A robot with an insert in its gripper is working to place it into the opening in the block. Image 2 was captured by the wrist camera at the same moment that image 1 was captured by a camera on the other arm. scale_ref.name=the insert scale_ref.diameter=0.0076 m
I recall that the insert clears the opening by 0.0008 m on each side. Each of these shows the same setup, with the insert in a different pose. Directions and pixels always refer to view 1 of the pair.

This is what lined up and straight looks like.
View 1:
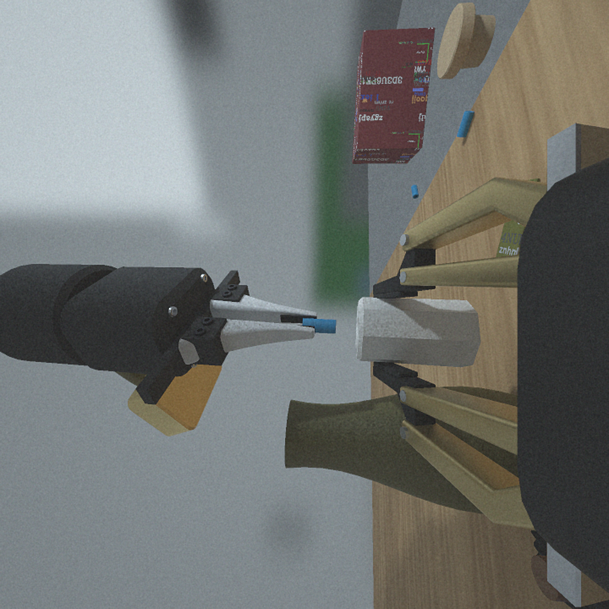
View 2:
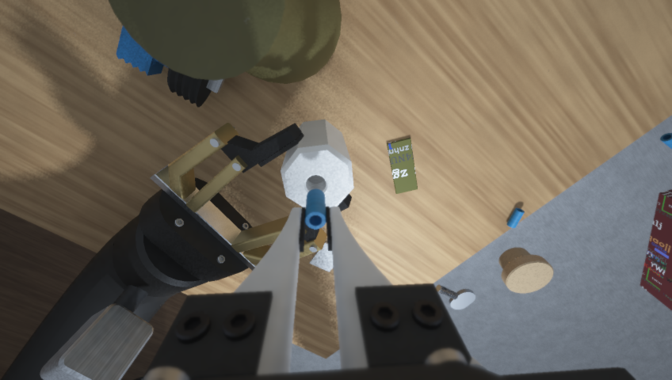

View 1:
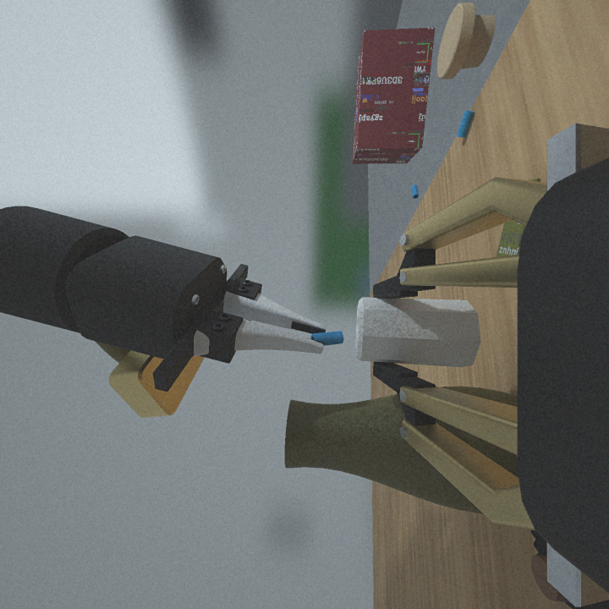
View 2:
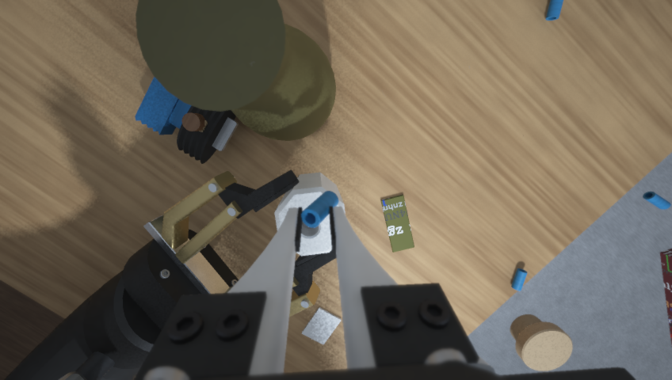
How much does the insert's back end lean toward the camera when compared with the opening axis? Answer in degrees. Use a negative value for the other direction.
28
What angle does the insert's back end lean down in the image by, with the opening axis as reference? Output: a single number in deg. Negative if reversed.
8
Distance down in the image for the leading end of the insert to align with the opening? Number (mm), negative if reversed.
-5.8
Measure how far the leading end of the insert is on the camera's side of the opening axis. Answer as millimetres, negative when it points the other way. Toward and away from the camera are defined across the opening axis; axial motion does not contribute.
-16.5
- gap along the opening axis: 8.8 mm
